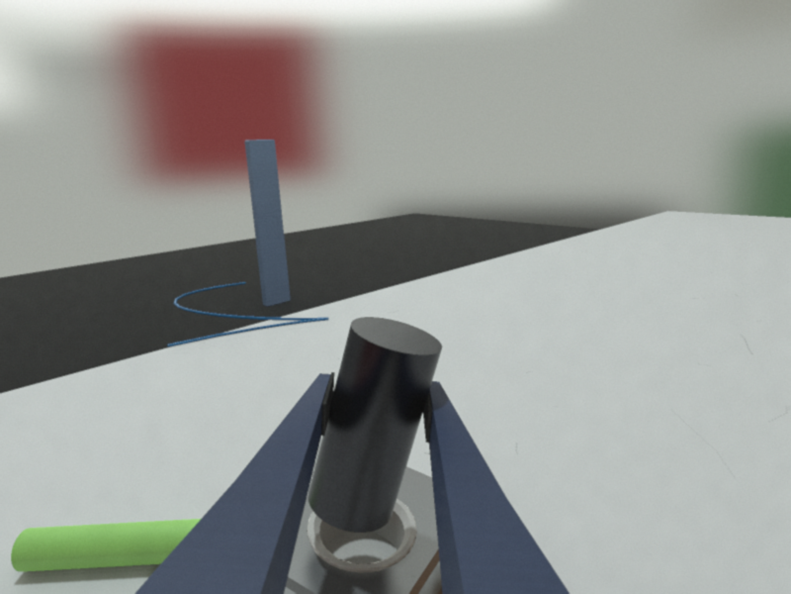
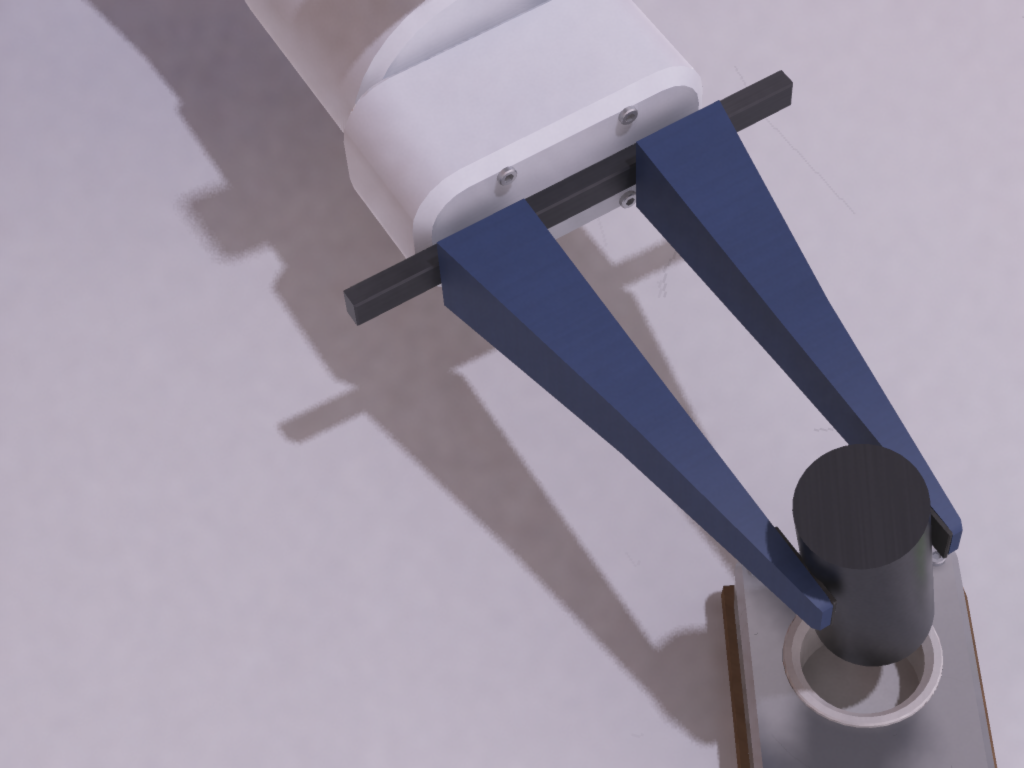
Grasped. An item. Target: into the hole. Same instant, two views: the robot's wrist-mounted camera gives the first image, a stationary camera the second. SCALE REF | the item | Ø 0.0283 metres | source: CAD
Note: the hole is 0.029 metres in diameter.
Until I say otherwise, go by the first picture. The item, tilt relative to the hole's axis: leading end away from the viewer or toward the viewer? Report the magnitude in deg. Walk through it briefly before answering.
If it were straight, the item would be seen about 49° from end-on
It's seen about 54° from end-on
Its rear end leans 54 - 49 = 5° away from the viewer, so its leading end points toward the viewer
Final answer: 5° toward
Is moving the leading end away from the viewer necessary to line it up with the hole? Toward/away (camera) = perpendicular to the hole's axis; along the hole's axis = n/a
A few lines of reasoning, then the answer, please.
The first picture: leading end at (350, 501), hole at (362, 524)
The second picture: leading end at (872, 608), hole at (862, 654)
Let g be the gap along the axis, d the offset away from the first picture's camera, and s the offset to the right in the first picture
s ≈ -4.5 mm
In the first picture it looks 6.6 mm out along the axis: 0.73 g + 0.68 d + 0.01 s = 6.6
In the second picture it looks 10.7 mm out along the axis: 0.5 g - 0.63 d - 0.59 s = 10.7
Solving: g = 12.1 mm, d = -3.2 mm
Final answer: yes
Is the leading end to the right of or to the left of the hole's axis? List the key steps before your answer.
Leading end at (350, 501), hole at (362, 524)
Gap along the axis ≈ 12.1 mm
Pushed straight in, it lands at (348, 530)
Its miss has a component of 13.4 px to the left
Scale that way ≈ 2.96 px/mm
Offset = 13.4 / 2.96 = 4.5 mm
Final answer: left
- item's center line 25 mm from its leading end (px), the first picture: (369, 434)
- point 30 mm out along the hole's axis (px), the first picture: (367, 450)
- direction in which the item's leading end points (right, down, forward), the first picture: [-0.26, 0.94, 0.24]
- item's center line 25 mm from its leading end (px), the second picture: (867, 567)
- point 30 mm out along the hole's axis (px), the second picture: (869, 586)
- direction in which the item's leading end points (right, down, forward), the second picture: [0.19, 0.45, 0.87]
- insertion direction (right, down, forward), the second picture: [0.08, 0.60, 0.80]
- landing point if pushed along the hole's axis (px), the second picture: (869, 635)
